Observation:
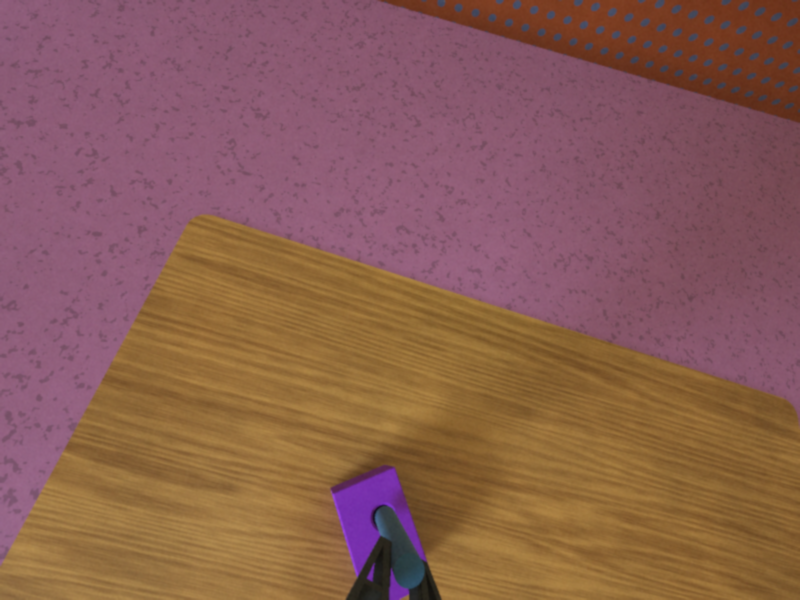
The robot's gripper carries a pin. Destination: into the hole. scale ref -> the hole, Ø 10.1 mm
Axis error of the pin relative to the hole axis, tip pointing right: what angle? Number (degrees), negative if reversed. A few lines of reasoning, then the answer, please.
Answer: Tip at [385, 517]
50 mm back along its center line: [402, 555]
If it were straight, that would be at [409, 540]
The difference has a component of 7.3 px left
At about 2.92 px/mm, that's 7.3 / 2.92 = 2.5 mm
Its back end leans asin(2.5 / 50) = 3° that way, so its tip points right
=> 3

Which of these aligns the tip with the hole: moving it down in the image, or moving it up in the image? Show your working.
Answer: Tip at [385, 517], hole at [383, 517]
Gap along the axis ≈ 5.5 mm
Pushed straight in, it lands at [383, 515]
Its miss has a component of 1.6 px up in the image
Scale that way ≈ 2.42 px/mm
Offset = 1.6 / 2.42 = 0.7 mm
=> Down

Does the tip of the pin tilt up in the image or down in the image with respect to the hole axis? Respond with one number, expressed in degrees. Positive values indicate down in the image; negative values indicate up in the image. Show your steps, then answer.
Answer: Tip at [385, 517]
50 mm back along its center line: [402, 555]
If it were straight, that would be at [409, 540]
The difference has a component of 14.7 px down in the image
At about 3.43 px/mm, that's 14.7 / 3.43 = 4.3 mm
Its back end leans asin(4.3 / 50) = 5° that way, so its tip points up in the image
=> -5

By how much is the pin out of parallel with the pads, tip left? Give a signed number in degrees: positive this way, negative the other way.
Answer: 0
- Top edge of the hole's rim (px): [383, 504]
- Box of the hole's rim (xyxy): [372, 504, 394, 529]
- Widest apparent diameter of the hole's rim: 25 px
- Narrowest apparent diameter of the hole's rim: 21 px
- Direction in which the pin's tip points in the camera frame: [-0.15, 0.26, 0.95]
